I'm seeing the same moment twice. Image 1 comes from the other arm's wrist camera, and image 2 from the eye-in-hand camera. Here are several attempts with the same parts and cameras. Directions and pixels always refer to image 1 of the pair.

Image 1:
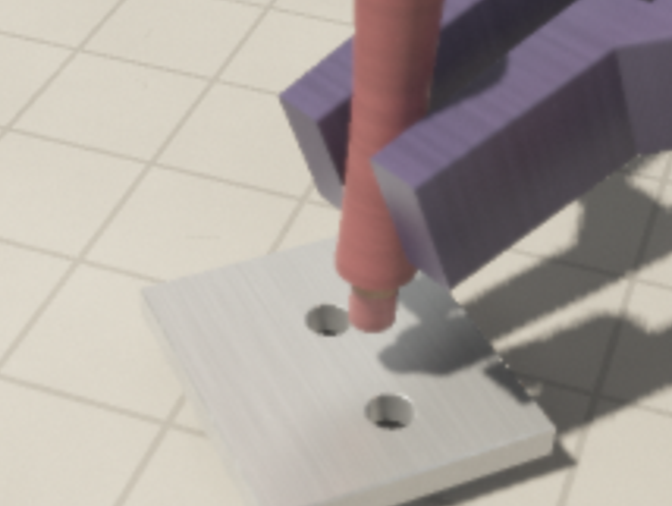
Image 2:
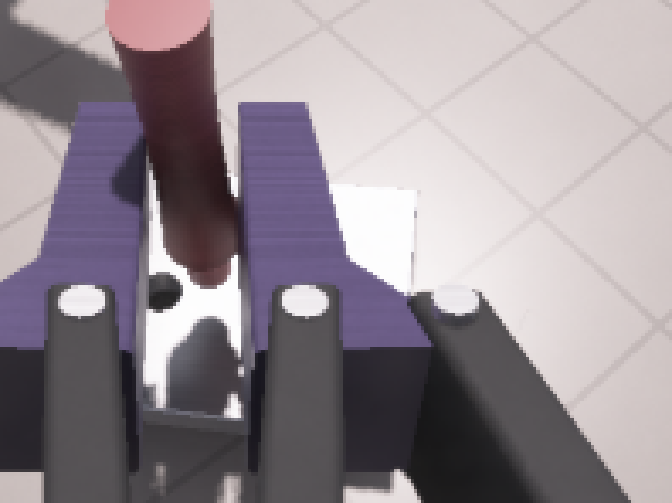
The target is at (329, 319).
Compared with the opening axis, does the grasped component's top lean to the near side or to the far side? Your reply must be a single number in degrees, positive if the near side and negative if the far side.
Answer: 0
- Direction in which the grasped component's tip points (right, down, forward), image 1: [-0.04, 0.74, 0.68]

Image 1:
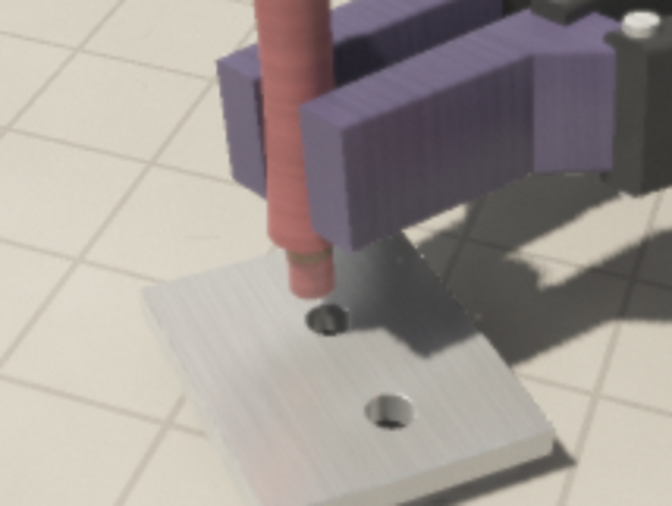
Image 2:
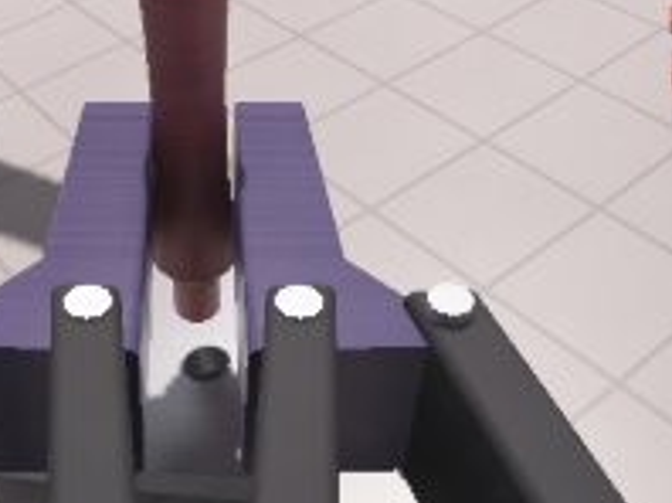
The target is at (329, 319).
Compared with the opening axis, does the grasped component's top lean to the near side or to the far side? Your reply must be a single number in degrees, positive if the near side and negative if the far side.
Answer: -5
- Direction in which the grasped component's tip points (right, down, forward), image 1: [0.06, 0.79, 0.61]

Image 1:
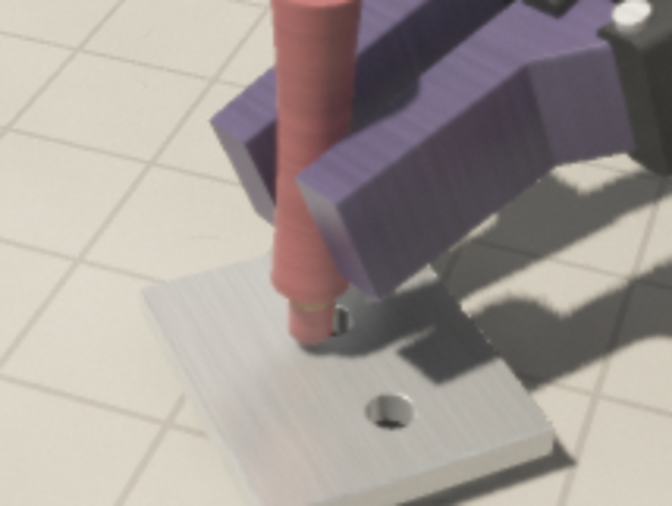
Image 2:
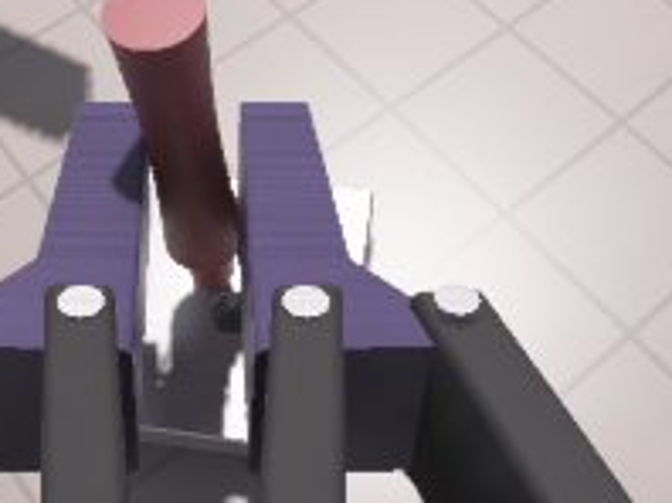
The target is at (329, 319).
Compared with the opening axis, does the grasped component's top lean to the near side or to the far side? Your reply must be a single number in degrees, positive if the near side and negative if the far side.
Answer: 0
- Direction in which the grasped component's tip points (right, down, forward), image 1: [-0.01, 0.74, 0.68]

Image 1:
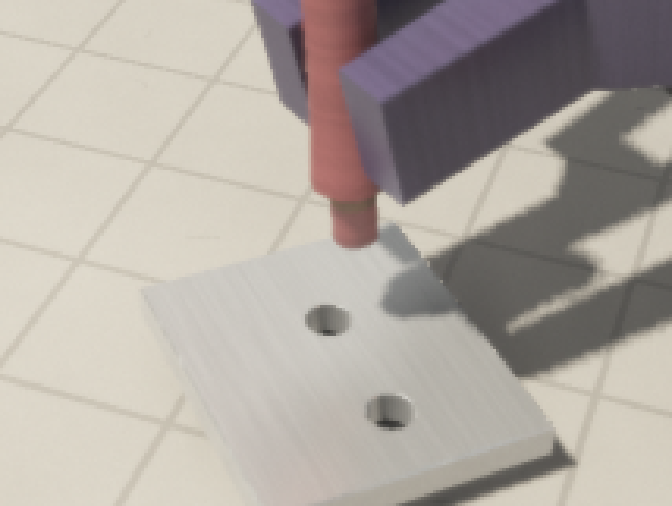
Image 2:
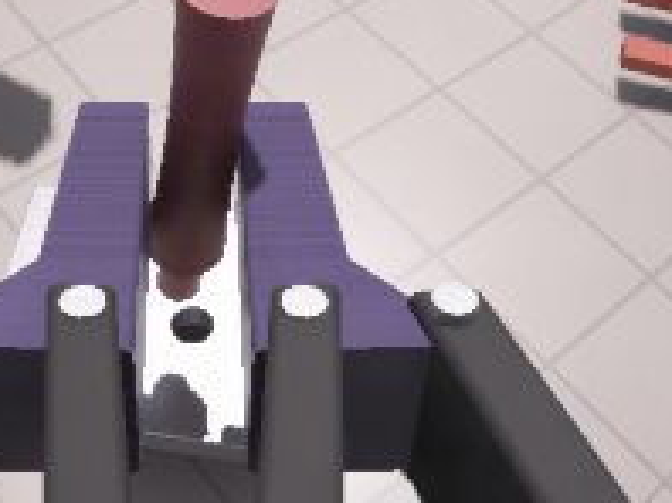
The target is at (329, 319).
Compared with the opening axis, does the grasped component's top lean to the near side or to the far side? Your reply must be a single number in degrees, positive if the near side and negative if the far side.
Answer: -4
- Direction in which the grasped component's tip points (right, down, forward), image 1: [0.08, 0.77, 0.63]

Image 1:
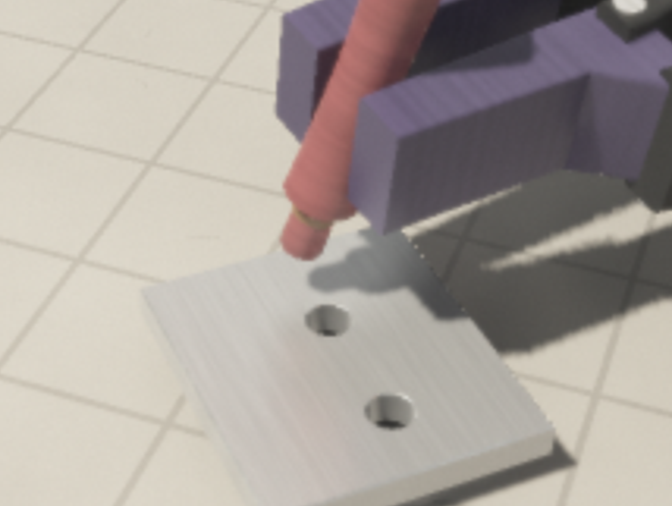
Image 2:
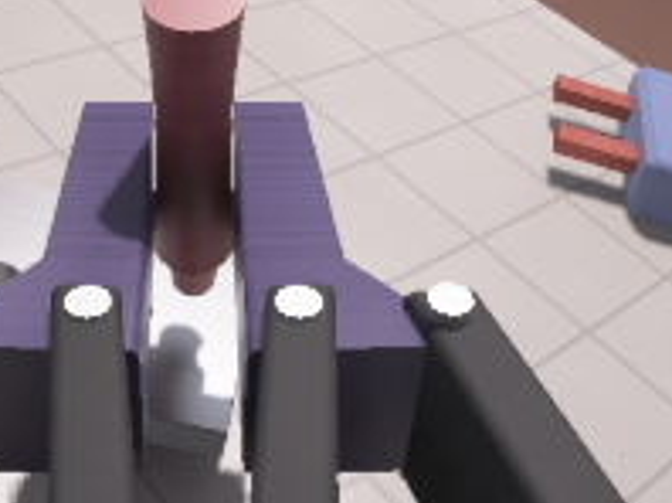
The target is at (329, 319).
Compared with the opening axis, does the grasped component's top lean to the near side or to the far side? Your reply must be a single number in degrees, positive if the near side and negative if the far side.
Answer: -1
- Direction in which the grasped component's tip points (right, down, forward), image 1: [-0.30, 0.70, 0.64]

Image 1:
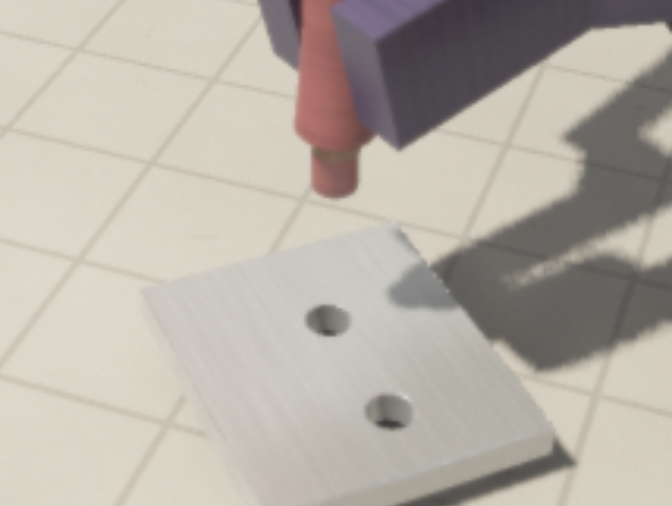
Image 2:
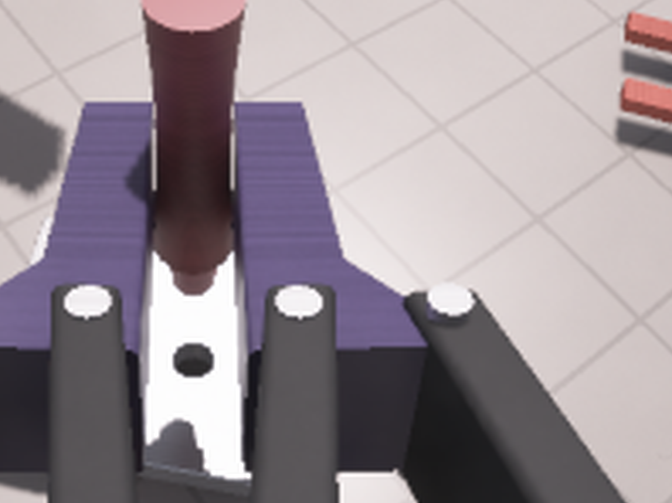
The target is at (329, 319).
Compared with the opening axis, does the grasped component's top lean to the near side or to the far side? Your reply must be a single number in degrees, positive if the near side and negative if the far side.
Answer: 0
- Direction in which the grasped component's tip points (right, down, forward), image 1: [-0.02, 0.73, 0.68]
